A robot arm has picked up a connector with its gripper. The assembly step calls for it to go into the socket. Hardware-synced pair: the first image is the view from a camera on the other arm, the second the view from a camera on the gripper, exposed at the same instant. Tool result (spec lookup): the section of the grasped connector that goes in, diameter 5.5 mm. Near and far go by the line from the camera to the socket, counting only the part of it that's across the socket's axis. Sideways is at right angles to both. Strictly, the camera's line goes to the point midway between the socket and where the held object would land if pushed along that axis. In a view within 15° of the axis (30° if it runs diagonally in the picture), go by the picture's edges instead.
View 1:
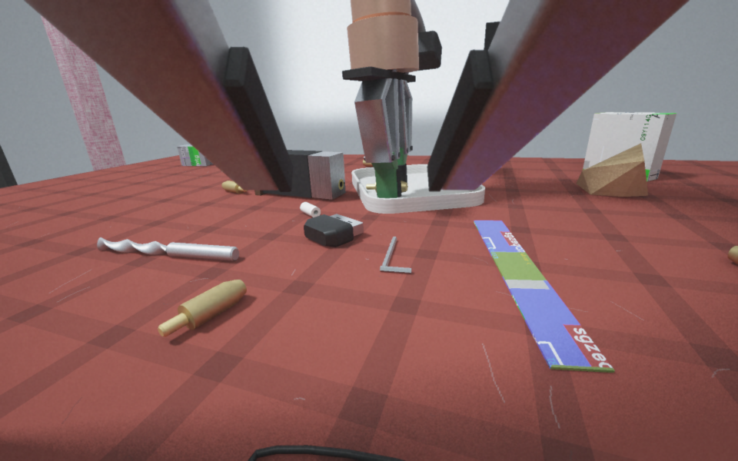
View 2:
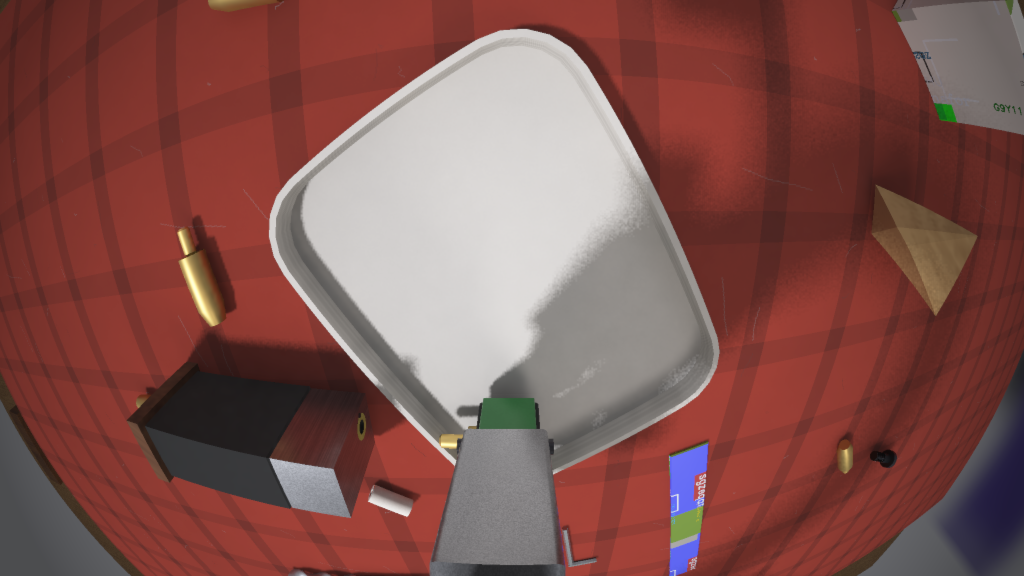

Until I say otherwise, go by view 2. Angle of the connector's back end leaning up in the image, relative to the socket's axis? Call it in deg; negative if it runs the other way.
0
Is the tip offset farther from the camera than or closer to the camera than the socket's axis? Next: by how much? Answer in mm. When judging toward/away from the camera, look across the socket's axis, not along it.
2 mm farther
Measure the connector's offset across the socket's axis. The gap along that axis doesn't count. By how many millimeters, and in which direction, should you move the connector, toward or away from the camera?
2 mm toward the camera
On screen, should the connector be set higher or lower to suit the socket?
higher
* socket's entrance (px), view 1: (341, 184)
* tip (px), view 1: (366, 186)
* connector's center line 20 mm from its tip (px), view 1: (386, 186)
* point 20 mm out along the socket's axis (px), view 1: (358, 185)
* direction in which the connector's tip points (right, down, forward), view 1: [-0.92, -0.05, 0.38]
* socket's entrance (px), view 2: (361, 426)
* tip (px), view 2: (440, 440)
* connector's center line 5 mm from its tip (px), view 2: (453, 441)
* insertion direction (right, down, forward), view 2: [-1.00, -0.03, -0.06]
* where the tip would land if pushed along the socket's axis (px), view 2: (362, 435)
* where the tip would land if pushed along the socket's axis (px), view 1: (339, 184)
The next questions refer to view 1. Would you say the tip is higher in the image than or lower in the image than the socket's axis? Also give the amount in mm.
0 mm
